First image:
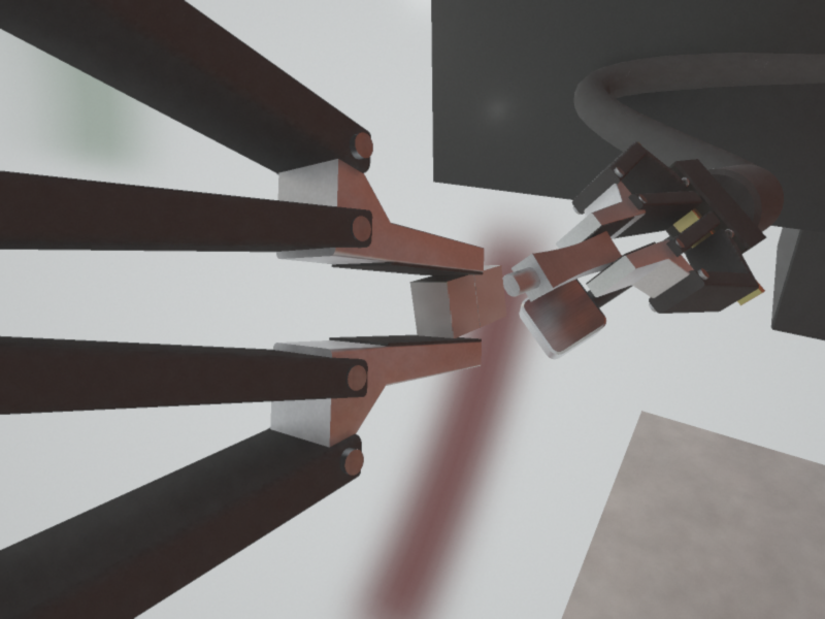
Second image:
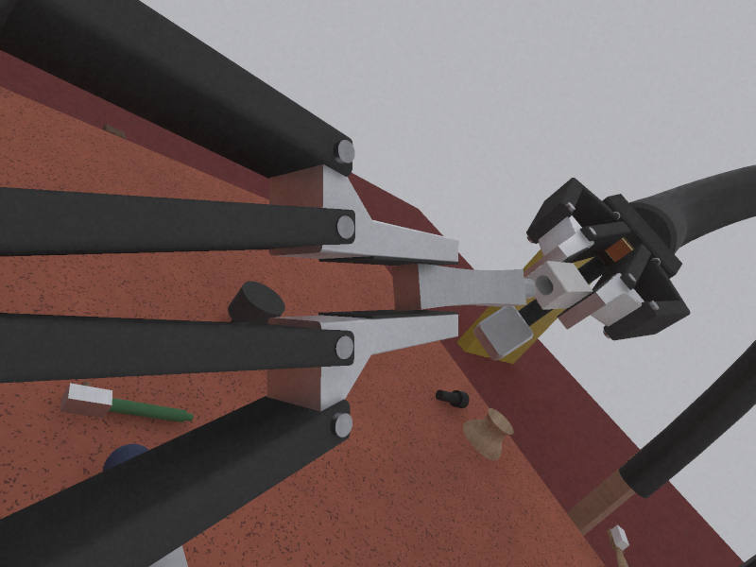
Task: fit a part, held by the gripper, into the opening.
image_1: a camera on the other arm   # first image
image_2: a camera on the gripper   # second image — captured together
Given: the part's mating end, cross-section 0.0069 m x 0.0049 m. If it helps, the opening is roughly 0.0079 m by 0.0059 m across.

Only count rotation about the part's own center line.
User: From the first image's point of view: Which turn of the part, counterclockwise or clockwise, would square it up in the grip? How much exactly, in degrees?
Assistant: Counterclockwise, 6°
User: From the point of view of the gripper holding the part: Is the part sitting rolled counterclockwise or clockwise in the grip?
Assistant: Counterclockwise
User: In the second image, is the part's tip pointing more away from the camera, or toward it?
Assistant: Away
